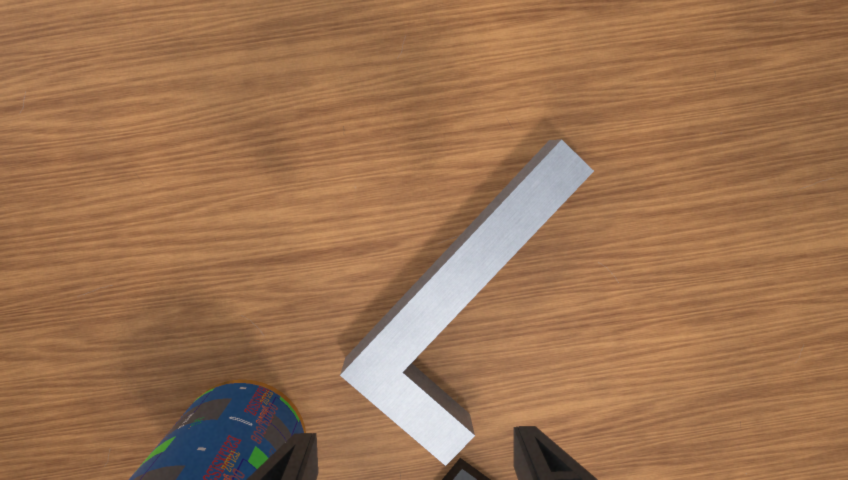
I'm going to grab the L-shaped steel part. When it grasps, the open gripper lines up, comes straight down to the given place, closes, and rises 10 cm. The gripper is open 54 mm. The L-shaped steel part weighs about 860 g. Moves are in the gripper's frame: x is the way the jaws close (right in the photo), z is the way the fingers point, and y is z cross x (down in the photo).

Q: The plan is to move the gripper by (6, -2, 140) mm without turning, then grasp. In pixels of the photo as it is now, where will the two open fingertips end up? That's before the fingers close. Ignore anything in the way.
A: (370, 311) and (478, 308)

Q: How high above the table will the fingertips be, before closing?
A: 14 mm

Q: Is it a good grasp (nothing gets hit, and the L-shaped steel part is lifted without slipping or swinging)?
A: No

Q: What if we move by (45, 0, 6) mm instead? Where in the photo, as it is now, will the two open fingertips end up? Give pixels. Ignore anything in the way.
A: (478, 437) and (665, 431)

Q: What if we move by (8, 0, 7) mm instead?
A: (350, 440) and (538, 434)
